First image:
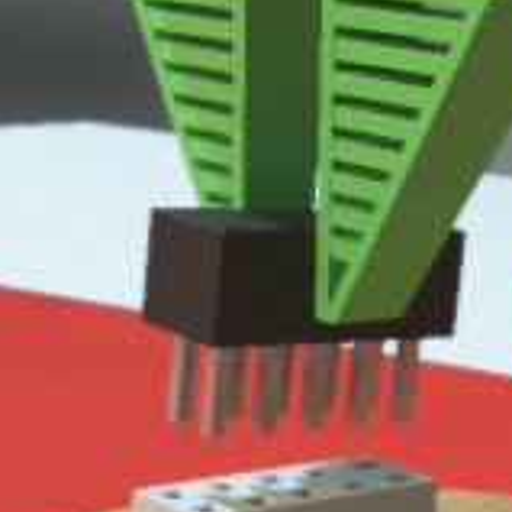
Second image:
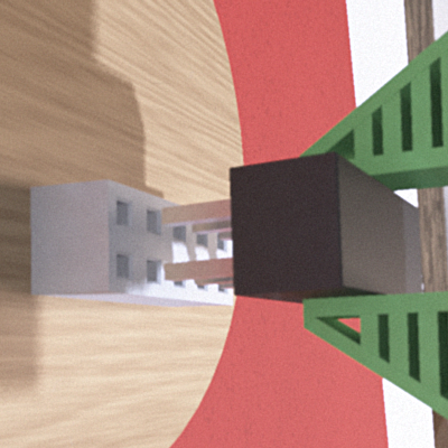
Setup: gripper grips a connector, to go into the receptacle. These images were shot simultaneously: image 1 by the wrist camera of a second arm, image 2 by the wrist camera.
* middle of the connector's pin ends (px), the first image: (292, 420)
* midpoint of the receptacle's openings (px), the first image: (289, 485)
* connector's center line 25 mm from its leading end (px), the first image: (311, 242)
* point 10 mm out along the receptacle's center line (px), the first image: (292, 414)
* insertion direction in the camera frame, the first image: [-0.07, 0.98, 0.19]
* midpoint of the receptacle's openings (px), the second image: (179, 251)
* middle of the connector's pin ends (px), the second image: (222, 257)
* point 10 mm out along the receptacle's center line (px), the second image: (232, 248)
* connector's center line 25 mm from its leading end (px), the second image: (367, 242)
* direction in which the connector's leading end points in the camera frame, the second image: [-0.92, 0.05, 0.38]
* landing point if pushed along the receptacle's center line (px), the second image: (176, 259)
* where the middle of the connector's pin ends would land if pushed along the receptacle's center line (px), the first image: (290, 481)
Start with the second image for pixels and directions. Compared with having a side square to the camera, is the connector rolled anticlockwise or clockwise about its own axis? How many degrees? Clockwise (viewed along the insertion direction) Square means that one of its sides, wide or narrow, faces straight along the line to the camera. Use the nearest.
clockwise, 9°
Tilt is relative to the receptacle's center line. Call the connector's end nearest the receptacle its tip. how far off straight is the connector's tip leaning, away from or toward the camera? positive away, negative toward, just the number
+2°
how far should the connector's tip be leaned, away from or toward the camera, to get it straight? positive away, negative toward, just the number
-2°
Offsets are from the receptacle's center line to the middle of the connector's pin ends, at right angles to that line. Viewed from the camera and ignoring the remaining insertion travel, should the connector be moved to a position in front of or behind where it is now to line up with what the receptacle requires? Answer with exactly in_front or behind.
behind
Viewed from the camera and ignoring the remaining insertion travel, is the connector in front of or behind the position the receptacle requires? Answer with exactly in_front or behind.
in_front
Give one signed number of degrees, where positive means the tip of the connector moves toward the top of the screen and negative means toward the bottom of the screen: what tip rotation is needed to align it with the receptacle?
2
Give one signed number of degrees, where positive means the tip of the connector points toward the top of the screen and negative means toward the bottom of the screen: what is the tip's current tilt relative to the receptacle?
-2
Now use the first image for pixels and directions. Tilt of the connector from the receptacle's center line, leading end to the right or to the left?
left
